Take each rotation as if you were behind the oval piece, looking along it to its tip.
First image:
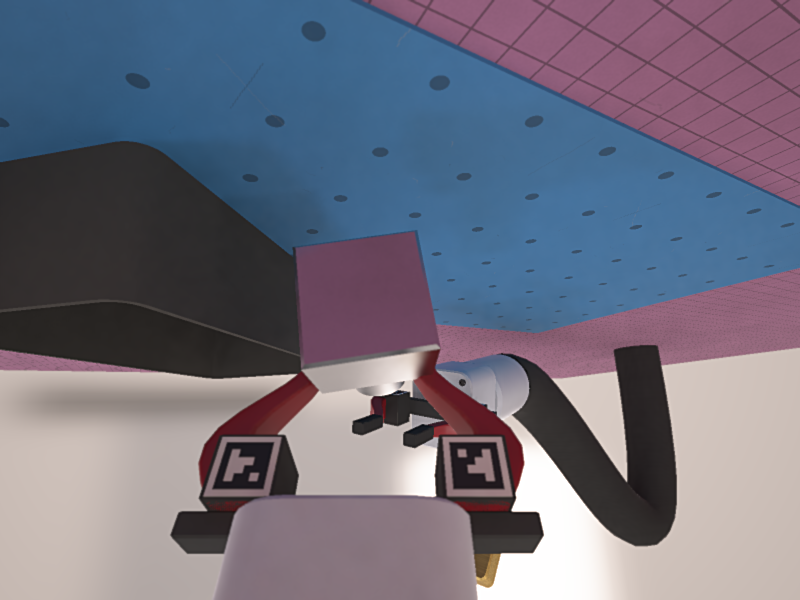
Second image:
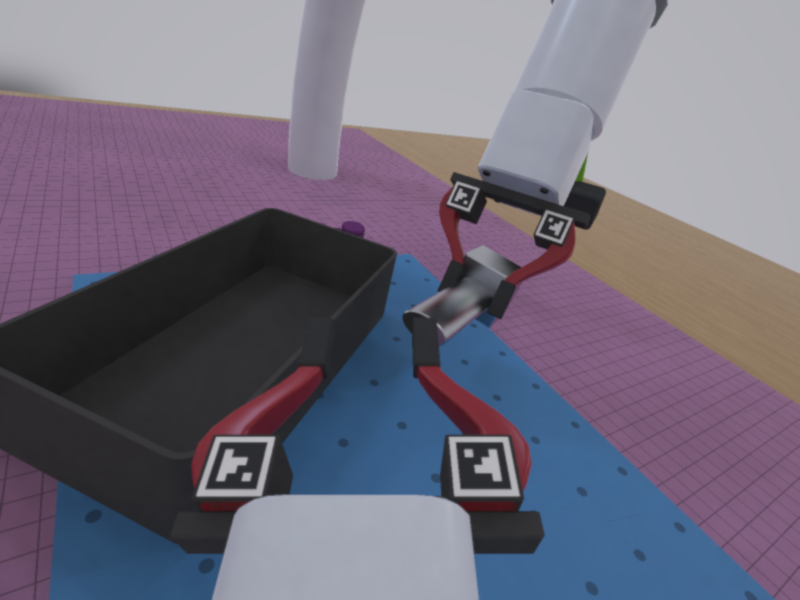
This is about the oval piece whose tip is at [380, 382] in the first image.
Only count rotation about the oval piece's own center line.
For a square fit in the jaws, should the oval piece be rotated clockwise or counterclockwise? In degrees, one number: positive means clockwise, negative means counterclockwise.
9
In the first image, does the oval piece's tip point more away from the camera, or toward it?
Away
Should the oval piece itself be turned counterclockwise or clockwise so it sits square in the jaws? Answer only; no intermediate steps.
Clockwise
